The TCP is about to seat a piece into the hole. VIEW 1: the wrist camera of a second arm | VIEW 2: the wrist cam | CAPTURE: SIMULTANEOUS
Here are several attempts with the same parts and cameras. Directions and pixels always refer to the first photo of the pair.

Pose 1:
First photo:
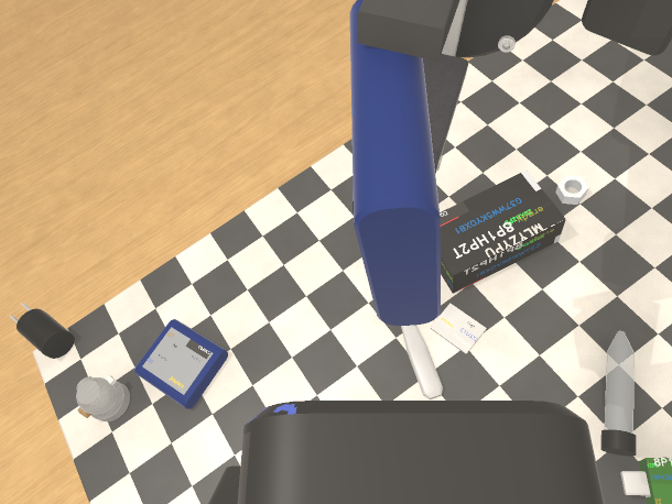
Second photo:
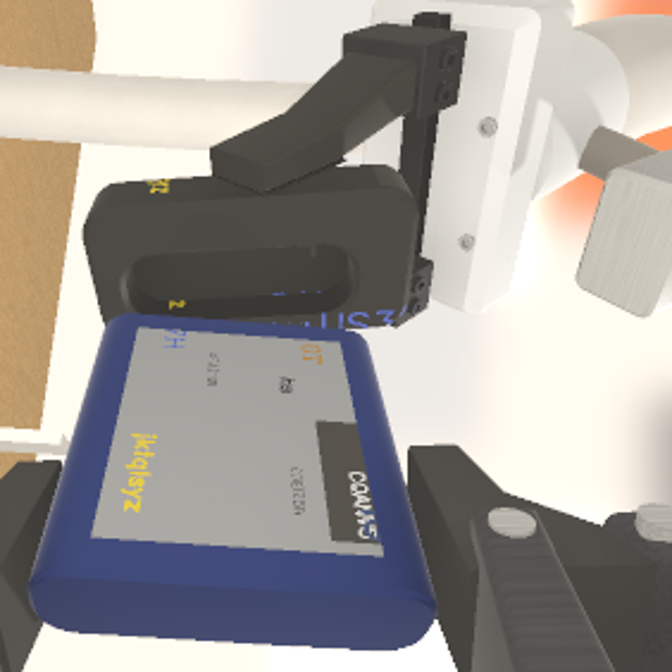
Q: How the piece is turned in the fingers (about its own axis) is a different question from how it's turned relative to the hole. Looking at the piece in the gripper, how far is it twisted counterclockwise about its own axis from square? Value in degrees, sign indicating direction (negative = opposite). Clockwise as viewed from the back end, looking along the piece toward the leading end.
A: -9
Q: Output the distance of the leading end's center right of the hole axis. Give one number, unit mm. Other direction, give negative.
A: 7.5
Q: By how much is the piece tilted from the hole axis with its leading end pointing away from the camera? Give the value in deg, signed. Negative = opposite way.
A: 0

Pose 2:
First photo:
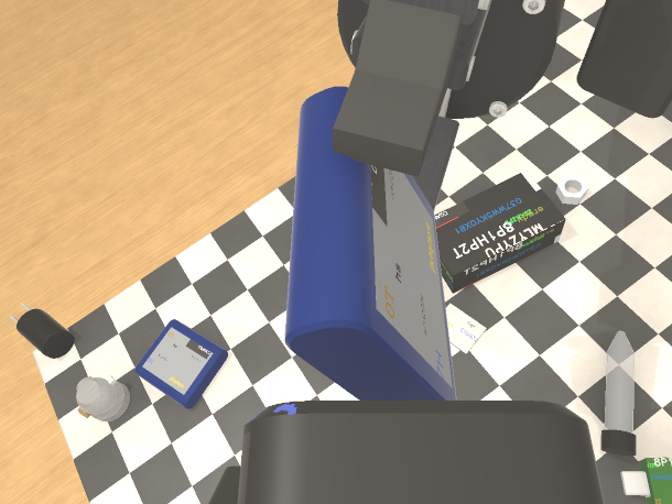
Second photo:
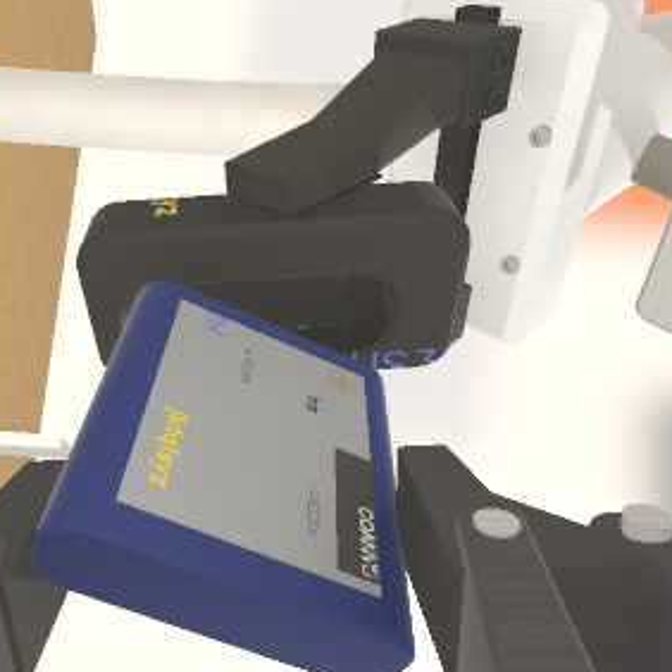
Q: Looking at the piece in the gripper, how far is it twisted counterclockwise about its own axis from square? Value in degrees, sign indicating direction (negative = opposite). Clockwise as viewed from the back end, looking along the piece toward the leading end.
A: -28
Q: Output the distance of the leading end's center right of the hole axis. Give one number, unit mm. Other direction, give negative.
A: 2.8
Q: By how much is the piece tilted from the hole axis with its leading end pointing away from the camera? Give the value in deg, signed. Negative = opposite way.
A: -6

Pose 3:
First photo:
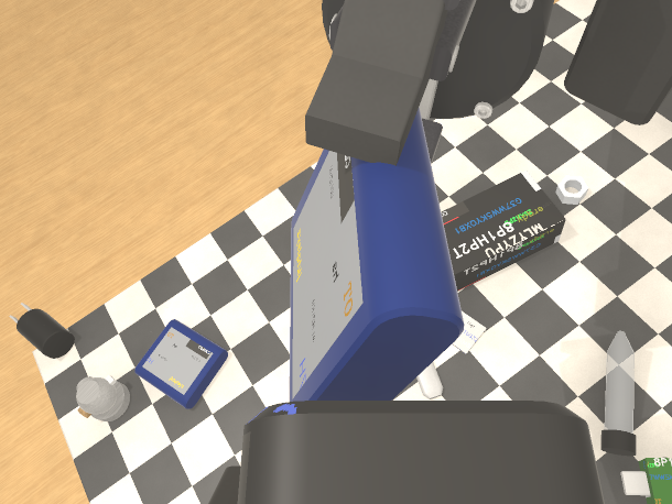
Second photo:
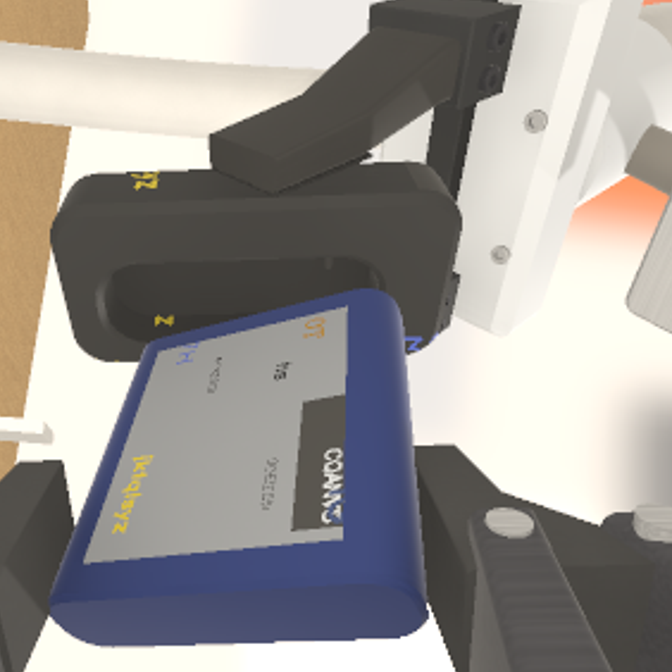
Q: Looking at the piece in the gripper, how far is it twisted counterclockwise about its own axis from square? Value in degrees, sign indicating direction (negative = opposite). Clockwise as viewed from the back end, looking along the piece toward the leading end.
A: 19
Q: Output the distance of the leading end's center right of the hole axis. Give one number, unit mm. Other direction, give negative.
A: -0.6
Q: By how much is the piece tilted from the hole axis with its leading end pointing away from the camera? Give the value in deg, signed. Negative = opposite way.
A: -8

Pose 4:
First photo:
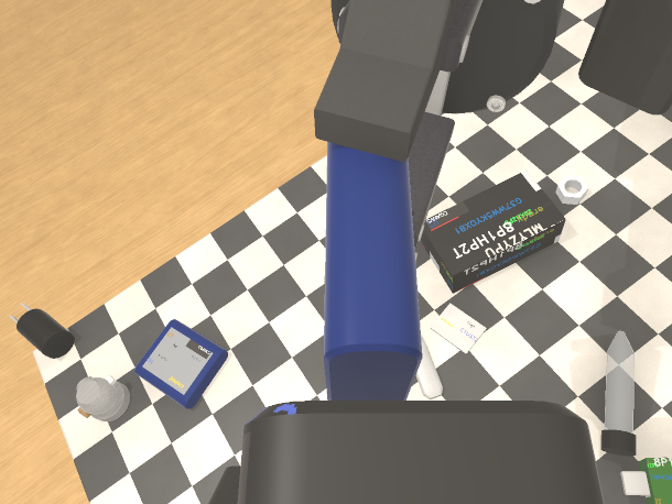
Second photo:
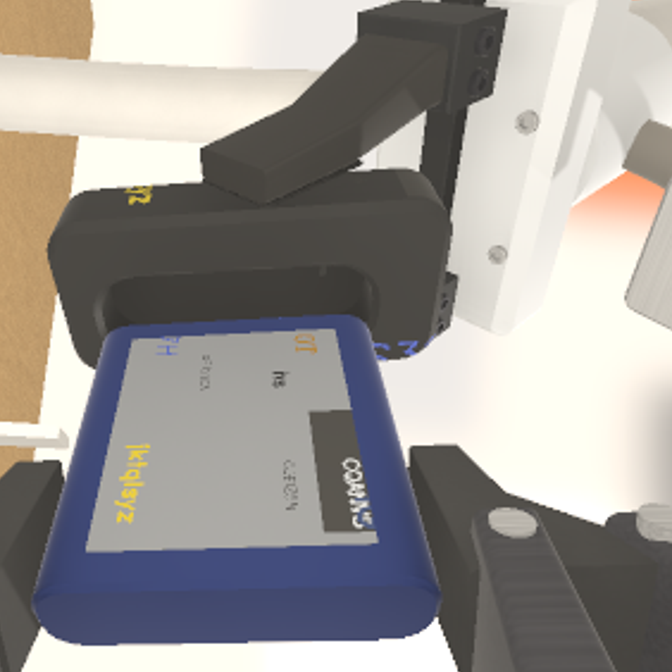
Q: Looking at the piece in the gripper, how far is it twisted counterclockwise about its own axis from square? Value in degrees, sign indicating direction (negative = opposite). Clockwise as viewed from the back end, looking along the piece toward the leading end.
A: 0
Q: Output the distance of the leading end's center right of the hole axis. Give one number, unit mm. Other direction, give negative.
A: 0.0
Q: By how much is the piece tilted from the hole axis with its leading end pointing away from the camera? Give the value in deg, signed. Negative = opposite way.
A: 0

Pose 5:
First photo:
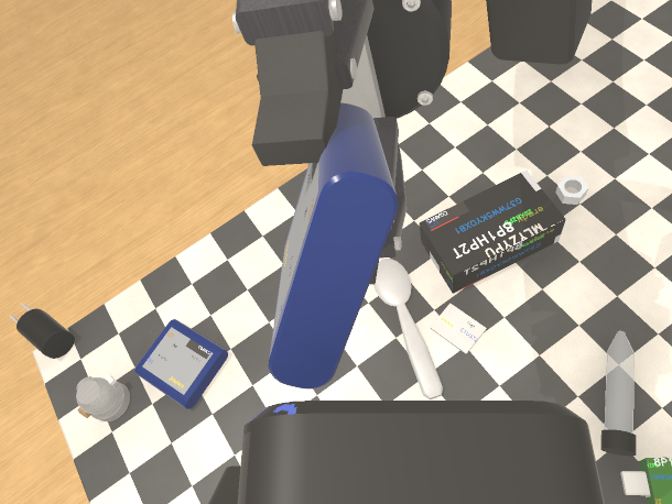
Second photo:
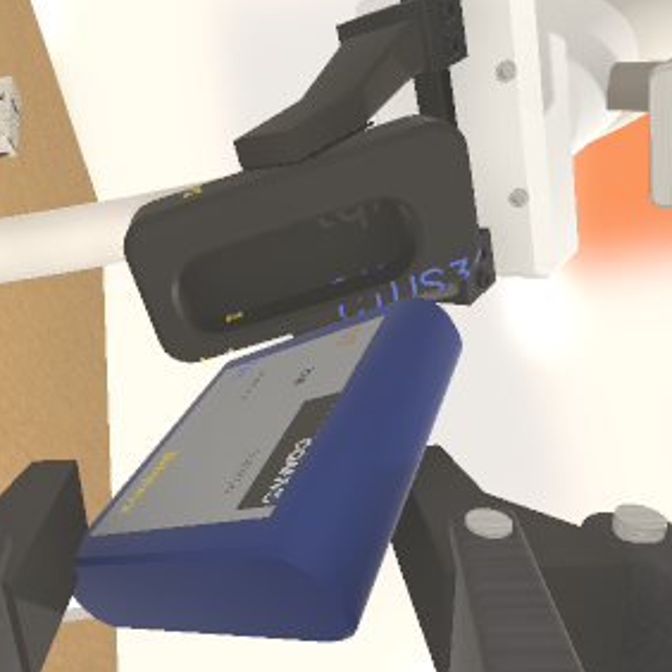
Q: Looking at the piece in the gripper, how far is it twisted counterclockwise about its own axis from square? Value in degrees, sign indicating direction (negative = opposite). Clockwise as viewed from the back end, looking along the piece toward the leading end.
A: 33
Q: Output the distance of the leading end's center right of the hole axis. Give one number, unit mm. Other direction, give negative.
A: -7.2
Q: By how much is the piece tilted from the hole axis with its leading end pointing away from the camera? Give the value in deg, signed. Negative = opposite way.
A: -32
